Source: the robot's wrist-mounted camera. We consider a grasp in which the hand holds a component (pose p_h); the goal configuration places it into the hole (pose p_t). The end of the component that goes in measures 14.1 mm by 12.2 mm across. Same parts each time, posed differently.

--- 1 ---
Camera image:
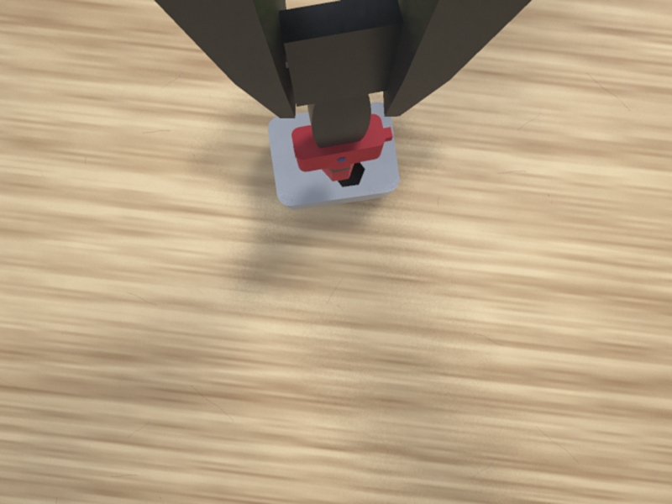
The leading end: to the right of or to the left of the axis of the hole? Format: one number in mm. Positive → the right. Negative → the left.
-5.0

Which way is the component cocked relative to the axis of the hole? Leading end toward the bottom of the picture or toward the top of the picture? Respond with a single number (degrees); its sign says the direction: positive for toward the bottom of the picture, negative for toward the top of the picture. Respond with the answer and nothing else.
+10.8

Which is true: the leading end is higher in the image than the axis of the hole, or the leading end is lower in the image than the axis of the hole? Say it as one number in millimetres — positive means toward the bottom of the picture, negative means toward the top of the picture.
+1.0

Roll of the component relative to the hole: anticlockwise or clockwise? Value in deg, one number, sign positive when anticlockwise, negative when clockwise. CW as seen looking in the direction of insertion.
+3.1

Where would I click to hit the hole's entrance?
(348, 171)

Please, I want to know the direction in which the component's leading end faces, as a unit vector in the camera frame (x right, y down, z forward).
[0.00, 0.15, 0.99]

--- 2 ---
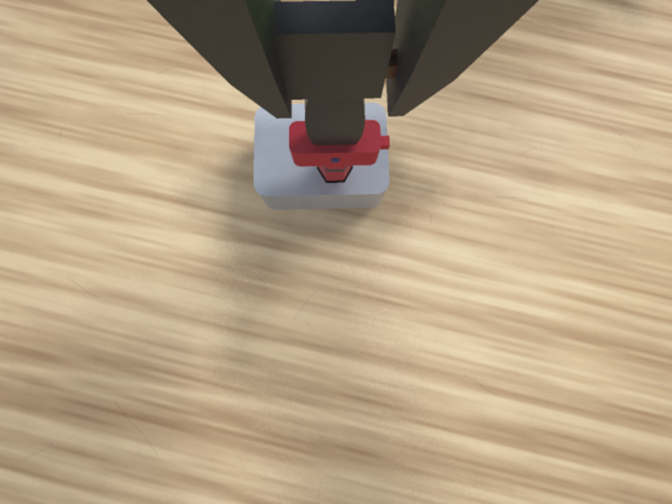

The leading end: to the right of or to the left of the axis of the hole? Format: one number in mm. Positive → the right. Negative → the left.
0.0

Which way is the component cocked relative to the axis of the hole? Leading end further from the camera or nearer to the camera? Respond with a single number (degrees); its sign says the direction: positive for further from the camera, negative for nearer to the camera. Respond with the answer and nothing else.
0.0

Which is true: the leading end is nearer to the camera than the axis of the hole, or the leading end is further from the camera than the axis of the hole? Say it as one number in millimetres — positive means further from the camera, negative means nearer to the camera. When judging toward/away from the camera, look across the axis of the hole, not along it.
0.0

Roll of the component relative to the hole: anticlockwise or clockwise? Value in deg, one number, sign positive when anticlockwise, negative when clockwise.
0.0

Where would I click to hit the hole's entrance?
(334, 167)

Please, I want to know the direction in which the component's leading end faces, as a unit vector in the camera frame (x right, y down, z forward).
[0.00, 0.15, 0.99]

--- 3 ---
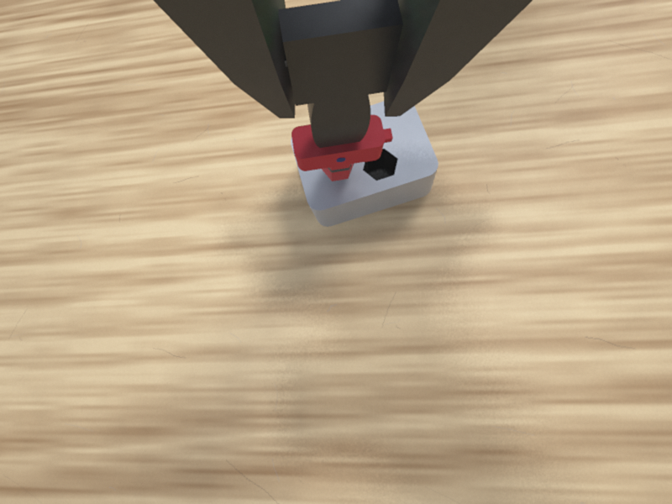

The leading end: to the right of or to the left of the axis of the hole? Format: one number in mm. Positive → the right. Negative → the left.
-18.4

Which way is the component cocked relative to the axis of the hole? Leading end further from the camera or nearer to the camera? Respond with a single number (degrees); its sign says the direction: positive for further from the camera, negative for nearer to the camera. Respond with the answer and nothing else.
+7.5

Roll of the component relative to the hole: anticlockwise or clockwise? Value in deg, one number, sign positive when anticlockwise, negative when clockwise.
-6.8

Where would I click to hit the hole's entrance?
(380, 164)

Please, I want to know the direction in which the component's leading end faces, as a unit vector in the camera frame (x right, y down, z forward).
[0.00, 0.15, 0.99]

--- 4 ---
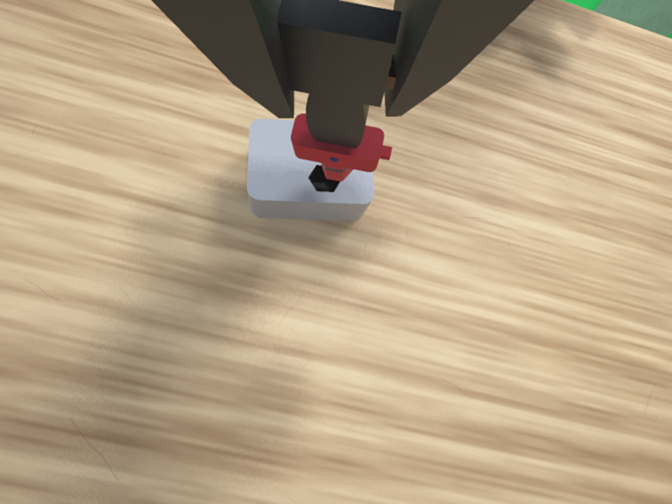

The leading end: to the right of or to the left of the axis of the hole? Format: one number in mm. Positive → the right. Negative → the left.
+3.8

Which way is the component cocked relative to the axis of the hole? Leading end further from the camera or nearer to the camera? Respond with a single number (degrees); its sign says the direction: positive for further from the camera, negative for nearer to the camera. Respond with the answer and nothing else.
+9.8

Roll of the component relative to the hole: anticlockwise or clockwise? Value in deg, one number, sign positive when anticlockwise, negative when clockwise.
-12.8

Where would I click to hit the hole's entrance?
(325, 178)

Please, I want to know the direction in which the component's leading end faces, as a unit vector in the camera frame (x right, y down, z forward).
[0.00, 0.15, 0.99]
